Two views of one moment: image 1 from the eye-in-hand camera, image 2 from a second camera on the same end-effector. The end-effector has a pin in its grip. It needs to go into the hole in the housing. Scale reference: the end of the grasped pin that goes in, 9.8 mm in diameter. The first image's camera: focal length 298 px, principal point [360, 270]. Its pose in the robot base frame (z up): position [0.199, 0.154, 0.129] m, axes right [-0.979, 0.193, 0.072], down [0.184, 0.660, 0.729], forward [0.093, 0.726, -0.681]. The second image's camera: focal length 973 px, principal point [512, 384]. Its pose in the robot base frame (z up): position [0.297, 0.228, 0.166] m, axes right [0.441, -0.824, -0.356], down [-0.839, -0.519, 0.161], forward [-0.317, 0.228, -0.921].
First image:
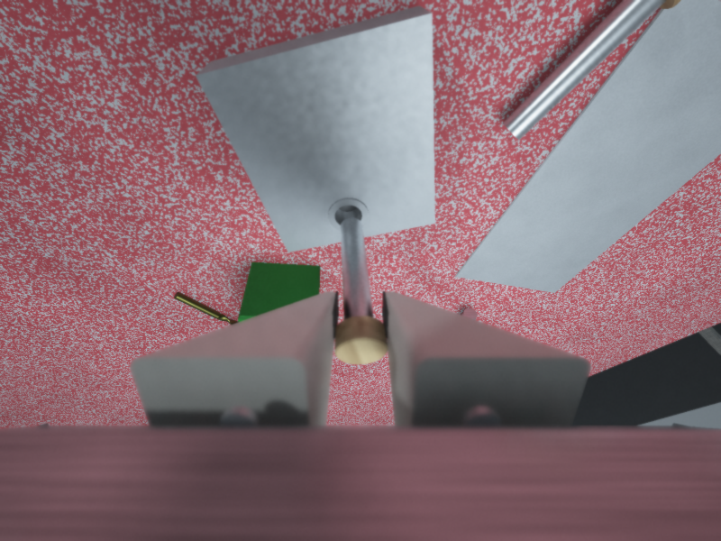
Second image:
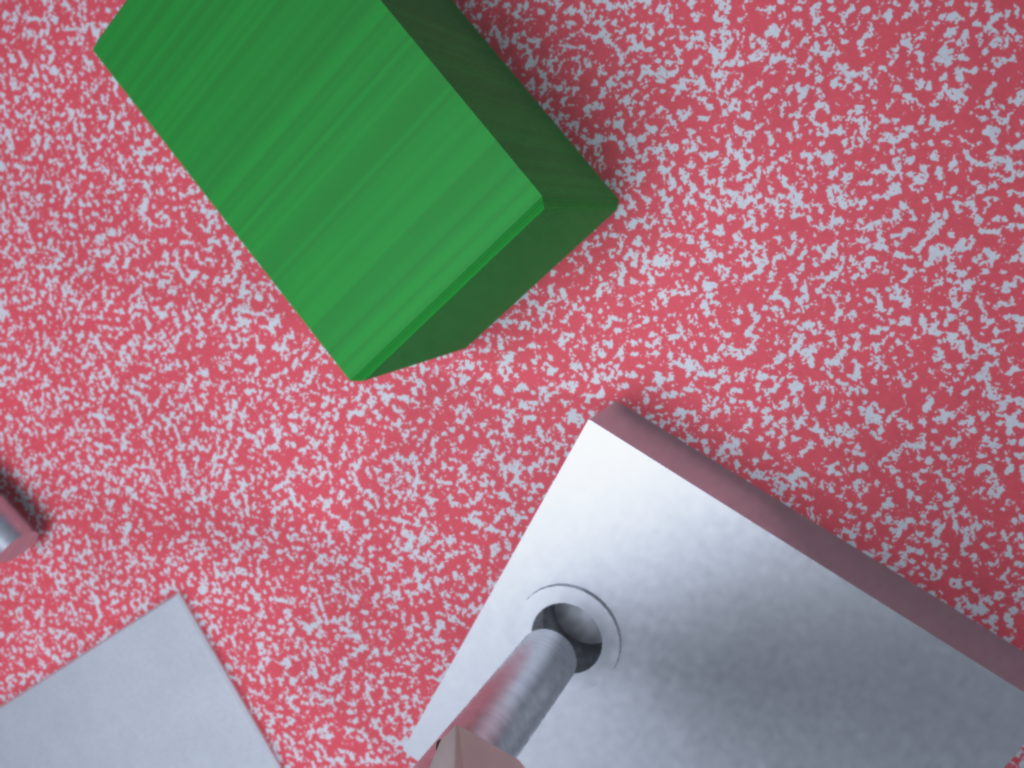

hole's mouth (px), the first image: [348, 216]
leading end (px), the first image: [351, 226]
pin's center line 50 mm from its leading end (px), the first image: [359, 323]
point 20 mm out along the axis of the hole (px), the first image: [350, 246]
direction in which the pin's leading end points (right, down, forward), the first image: [-0.07, -0.73, 0.68]
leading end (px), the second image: [547, 657]
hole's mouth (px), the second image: [566, 638]
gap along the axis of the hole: 0.70 cm
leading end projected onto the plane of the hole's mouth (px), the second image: [560, 640]
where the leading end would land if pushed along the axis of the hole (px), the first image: [350, 217]
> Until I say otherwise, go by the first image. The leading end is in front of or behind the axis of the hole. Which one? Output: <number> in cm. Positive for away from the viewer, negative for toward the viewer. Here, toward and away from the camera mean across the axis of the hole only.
+0.04
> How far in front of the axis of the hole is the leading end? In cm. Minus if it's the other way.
-0.04
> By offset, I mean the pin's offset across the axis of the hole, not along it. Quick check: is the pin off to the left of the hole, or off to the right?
It's off to the right.
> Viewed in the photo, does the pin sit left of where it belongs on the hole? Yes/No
No
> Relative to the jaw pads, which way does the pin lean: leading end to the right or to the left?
left
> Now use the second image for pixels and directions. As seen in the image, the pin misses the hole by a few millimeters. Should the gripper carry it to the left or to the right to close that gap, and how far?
To the right, 1.0 mm
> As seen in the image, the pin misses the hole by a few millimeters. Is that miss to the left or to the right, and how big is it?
To the left, 1.0 mm
